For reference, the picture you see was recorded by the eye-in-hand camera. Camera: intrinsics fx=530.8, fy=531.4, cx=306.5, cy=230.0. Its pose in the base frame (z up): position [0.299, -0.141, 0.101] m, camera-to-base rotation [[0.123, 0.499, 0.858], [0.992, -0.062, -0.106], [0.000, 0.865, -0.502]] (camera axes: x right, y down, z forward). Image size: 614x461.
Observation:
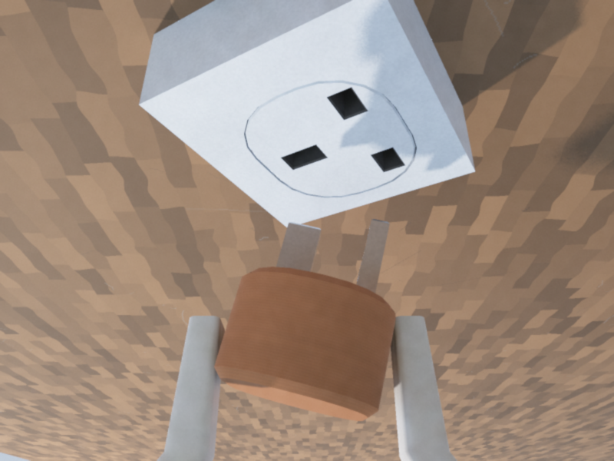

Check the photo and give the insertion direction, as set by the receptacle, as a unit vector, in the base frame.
[0.00, 0.00, -1.00]

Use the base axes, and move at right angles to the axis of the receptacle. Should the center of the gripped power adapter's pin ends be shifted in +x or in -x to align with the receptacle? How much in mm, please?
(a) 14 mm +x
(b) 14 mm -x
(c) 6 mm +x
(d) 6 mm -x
b

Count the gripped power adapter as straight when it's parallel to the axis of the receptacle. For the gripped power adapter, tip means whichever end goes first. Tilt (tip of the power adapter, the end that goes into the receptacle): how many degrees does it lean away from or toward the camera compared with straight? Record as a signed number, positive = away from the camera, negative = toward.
-7.4°

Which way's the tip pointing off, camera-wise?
Toward the camera.

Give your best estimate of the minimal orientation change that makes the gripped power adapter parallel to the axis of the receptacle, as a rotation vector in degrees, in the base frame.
[-15, -6, 0]

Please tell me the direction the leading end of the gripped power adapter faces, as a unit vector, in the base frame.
[-0.11, 0.26, -0.96]

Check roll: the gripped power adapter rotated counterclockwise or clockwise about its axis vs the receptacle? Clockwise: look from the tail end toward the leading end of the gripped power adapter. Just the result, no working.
Clockwise

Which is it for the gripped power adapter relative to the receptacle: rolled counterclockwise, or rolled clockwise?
Clockwise

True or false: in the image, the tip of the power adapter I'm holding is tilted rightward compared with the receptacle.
True

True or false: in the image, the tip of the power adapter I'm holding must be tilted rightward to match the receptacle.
False

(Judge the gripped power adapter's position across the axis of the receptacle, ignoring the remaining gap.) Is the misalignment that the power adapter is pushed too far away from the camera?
Yes

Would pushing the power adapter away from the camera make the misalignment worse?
Yes

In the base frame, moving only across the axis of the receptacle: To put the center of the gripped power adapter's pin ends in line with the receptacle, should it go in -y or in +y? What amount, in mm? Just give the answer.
+y, 1 mm

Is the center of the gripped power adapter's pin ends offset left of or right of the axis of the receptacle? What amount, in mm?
0 mm

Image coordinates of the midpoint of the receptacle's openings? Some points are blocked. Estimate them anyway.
(332, 147)

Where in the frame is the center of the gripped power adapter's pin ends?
(335, 234)

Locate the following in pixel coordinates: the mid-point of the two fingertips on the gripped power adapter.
(306, 324)

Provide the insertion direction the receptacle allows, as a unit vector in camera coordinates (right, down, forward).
[0.00, -0.86, 0.50]

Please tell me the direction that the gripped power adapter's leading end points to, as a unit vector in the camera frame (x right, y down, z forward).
[0.24, -0.90, 0.36]

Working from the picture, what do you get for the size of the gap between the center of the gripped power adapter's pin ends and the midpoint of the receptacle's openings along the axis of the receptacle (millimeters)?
15 mm

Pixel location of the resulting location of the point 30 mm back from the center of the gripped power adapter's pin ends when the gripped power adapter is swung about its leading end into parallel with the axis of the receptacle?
(339, 356)

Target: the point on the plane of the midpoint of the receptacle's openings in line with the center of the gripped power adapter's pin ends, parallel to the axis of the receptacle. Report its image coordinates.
(334, 181)
